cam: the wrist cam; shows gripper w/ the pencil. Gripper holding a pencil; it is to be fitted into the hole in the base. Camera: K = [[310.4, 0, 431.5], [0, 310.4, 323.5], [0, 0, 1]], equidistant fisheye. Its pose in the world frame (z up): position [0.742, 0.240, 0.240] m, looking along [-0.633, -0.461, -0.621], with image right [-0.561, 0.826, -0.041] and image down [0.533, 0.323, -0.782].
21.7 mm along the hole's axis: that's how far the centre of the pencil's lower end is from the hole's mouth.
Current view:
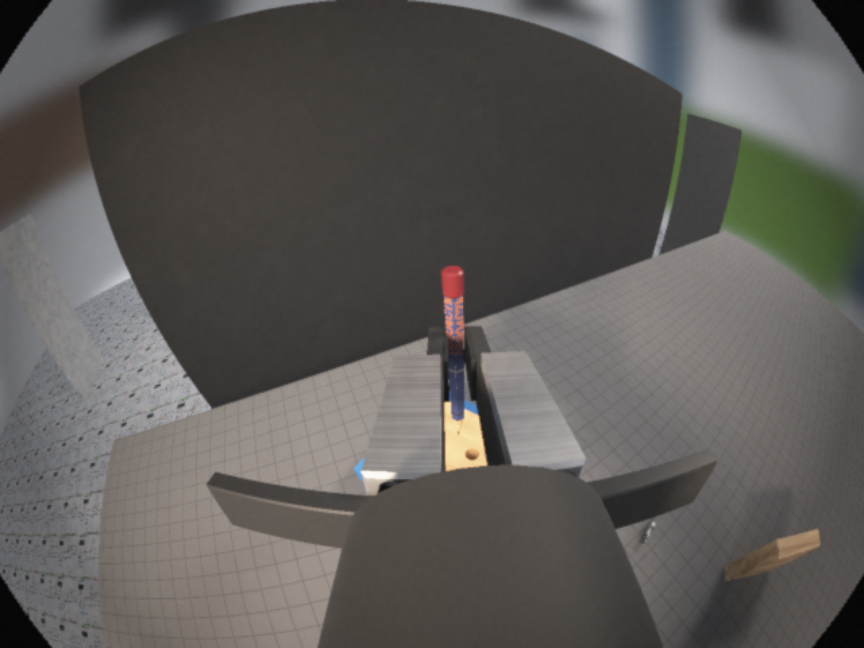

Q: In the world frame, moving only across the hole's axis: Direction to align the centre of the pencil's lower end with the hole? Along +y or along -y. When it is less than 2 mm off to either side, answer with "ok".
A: +y

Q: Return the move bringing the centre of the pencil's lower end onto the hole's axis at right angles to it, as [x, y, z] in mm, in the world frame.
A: [-1.3, 11.4, 0.0]

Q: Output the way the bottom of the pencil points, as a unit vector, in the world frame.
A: [0.01, 0.05, -1.00]

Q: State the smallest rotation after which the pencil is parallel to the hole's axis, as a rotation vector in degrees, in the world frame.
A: [-3, 1, 0]

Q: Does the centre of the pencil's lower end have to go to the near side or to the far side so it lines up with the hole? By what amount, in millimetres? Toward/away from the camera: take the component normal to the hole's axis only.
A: near side, 3.9 mm

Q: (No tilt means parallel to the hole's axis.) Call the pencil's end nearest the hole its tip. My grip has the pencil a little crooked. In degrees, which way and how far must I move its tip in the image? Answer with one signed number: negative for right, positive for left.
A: 2.4°
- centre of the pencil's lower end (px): (458, 433)
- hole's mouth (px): (471, 454)
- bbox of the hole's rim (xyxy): [465, 448, 478, 460]
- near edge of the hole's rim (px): (471, 460)
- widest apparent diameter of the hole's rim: 14 px
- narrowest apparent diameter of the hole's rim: 12 px
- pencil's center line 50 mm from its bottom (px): (457, 386)
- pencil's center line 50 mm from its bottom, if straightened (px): (460, 388)
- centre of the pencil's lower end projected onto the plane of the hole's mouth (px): (457, 448)
